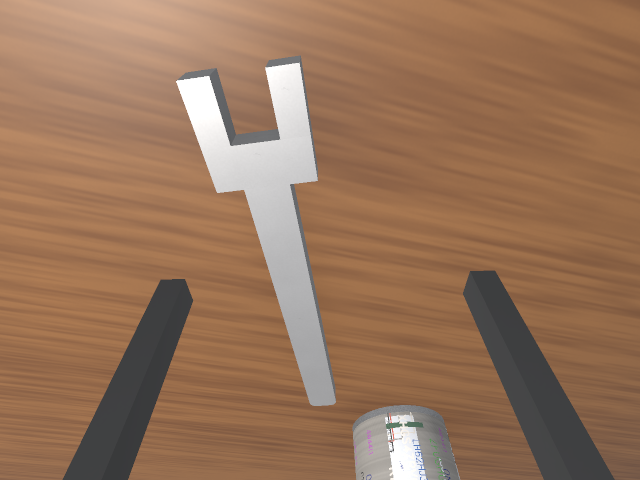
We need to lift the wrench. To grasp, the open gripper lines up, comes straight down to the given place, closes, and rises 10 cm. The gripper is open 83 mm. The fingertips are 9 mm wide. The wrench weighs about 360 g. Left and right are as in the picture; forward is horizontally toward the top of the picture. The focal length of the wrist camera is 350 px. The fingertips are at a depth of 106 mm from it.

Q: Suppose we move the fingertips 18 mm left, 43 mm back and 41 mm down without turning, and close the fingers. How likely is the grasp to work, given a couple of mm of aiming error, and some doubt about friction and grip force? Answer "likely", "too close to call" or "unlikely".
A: unlikely
